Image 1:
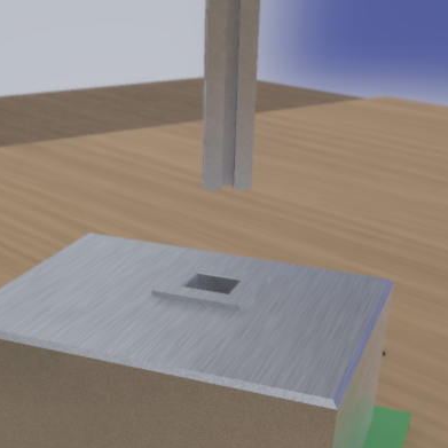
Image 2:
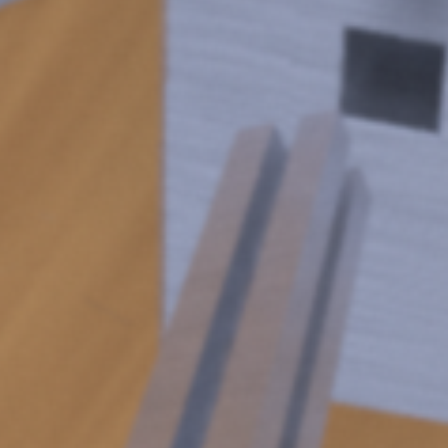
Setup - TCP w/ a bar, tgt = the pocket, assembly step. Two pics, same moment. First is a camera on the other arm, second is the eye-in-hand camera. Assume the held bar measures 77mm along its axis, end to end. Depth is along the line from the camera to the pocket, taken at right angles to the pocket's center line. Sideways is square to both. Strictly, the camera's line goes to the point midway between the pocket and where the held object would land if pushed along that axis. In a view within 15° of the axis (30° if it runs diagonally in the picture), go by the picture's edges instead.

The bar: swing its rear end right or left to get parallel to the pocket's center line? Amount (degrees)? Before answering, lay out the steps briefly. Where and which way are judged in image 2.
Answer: Tip at [305, 165]
30 mm back along its center line: [260, 328]
If it were straight, that would be at [206, 321]
The difference has a component of 49.3 px right
At about 12.41 px/mm, that's 49.3 / 12.41 = 4.0 mm
Its rear end leans asin(4.0 / 30) = 8° that way, so its tip points left
Final answer: Left, 8°
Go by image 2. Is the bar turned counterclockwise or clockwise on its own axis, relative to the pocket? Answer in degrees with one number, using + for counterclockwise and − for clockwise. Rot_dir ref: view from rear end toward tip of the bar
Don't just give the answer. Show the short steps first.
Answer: Across its tip, its midline runs from [255, 176] to [355, 154]
Matched to the pocket, that would run from [252, 158] to [358, 171]
So it's rolled about 22° counterclockwise
Final answer: 22
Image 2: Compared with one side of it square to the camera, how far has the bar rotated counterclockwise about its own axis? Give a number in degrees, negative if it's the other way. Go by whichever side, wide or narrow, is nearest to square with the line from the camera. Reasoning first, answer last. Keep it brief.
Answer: Across its tip, its midline runs from [255, 176] to [355, 154]
Square to the camera, that would run from [253, 150] to [356, 180]
So it's rolled about 33° counterclockwise
Final answer: 33
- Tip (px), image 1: [226, 181]
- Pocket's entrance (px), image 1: [212, 282]
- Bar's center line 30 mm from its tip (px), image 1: [230, 40]
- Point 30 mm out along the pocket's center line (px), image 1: [221, 150]
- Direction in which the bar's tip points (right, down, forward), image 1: [0.04, 0.85, 0.53]
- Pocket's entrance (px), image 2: [392, 82]
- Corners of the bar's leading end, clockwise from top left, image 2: [237, 130], [338, 107], [372, 199], [273, 221]
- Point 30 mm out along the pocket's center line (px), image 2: [316, 210]
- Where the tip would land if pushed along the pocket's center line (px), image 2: [364, 72]
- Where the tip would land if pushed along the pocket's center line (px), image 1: [219, 278]
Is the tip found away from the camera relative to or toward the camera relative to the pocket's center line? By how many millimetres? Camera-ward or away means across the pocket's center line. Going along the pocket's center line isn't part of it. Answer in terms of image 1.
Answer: Away, 2.8 mm
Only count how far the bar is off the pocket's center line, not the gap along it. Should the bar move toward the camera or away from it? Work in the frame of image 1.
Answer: toward
